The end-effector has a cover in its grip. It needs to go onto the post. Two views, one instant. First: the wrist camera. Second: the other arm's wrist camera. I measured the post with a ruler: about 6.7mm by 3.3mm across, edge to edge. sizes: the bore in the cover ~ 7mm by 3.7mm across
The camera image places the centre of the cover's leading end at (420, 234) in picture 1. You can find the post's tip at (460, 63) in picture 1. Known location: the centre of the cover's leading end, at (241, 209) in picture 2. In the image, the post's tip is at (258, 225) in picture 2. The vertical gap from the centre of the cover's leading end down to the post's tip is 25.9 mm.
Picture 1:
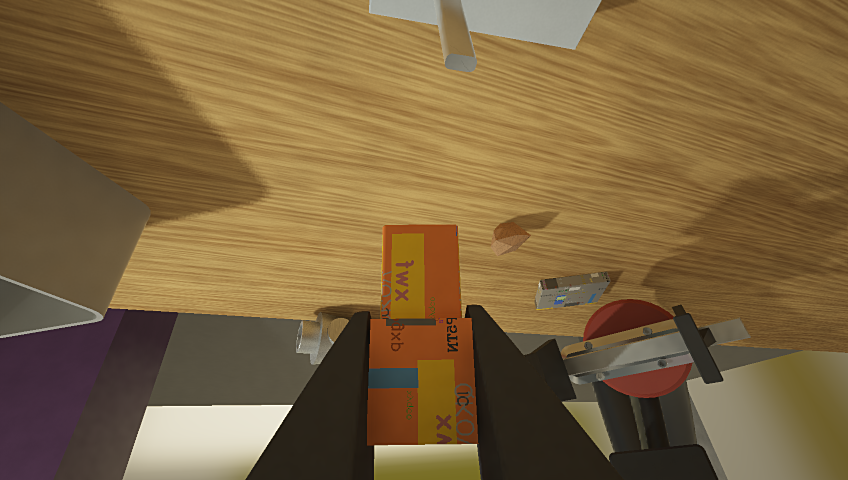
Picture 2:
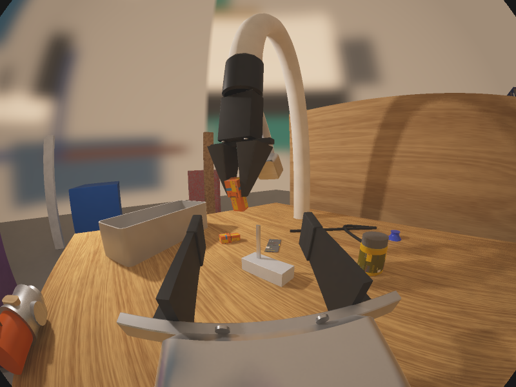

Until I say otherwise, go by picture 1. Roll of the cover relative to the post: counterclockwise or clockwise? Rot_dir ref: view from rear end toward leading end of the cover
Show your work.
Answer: Across its leading end, its midline runs from (385, 234) to (455, 233)
Matched to the post, that would run from (385, 232) to (454, 236)
So it's rolled about 12° counterclockwise
Answer: counterclockwise
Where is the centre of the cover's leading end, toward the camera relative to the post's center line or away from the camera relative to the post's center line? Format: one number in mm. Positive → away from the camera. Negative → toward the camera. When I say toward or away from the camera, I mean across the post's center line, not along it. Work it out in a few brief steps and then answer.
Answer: Picture 1: leading end at (420, 234), post at (460, 63)
Picture 2: leading end at (241, 209), post at (258, 225)
Let g be the gap along the axis, d the offset away from picture 1's camera, and s the offset to the right in picture 1
s ≈ -13.3 mm
In picture 1 it looks 30.8 mm out along the axis: 0.52 g + 0.84 d + 0.13 s = 30.8
In picture 2 it looks 20.3 mm out along the axis: 0.96 g - 0.27 d - 0.12 s = 20.3
Solving: g = 25.9 mm, d = 22.7 mm
Answer: 22.7
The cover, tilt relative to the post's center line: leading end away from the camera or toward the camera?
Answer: toward
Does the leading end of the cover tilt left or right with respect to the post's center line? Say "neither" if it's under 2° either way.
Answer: right
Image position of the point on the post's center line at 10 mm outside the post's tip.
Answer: (467, 92)
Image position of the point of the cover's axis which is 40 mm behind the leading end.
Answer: (422, 435)
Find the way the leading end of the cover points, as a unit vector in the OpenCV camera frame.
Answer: [-0.01, -0.95, 0.32]
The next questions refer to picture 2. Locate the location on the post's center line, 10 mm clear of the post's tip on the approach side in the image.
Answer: (258, 218)
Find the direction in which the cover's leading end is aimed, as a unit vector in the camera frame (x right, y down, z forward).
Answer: [0.19, 0.93, 0.32]
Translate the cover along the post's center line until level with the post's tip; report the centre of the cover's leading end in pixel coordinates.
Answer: (241, 228)
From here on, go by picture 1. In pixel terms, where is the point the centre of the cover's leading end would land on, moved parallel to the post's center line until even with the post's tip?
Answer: (414, 153)
